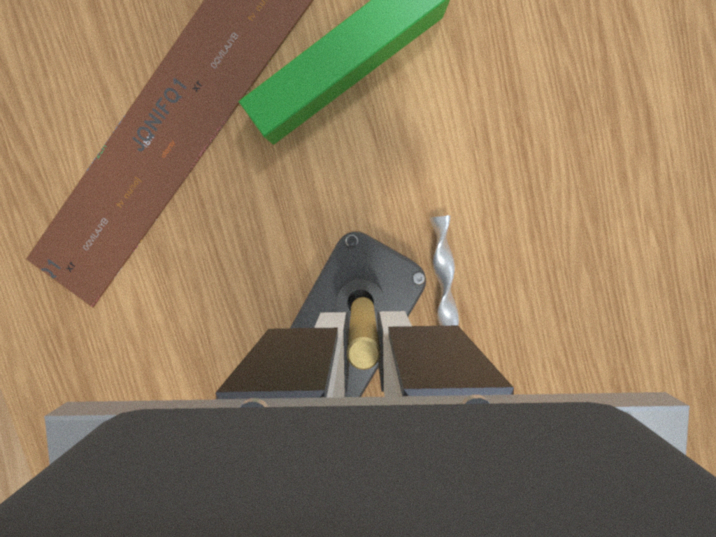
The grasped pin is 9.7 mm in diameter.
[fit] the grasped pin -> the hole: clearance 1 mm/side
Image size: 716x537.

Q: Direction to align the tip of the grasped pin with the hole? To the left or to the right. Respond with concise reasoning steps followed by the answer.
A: Tip at [362, 308], hole at [360, 302]
Gap along the axis ≈ 2.3 mm
Pushed straight in, it lands at [362, 307]
Its miss has a component of 2.0 px to the right
Scale that way ≈ 2.29 px/mm
Offset = 2.0 / 2.29 = 0.9 mm
Final answer: Left

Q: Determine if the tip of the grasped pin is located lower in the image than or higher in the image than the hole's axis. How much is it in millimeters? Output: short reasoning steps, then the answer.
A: Tip at [362, 308], hole at [360, 302]
Gap along the axis ≈ 2.3 mm
Pushed straight in, it lands at [362, 307]
Its miss has a component of 4.4 px toward the bottom of the picture
Scale that way ≈ 2.25 px/mm
Offset = 4.4 / 2.25 = 2.0 mm
Final answer: Lower, 2.0 mm

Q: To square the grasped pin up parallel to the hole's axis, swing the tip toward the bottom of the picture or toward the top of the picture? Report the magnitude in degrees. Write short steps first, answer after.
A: Tip at [362, 308]
50 mm back along its center line: [363, 343]
If it were straight, that would be at [363, 343]
The difference has a component of 0.0 px toward the top of the picture
At about 3.12 px/mm, that's 0.0 / 3.12 = 0.0 mm
Its rear end leans asin(0.0 / 50) = 0° that way
Final answer: 0°

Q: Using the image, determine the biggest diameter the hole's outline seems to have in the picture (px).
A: 27 px

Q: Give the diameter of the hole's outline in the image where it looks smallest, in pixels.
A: 26 px
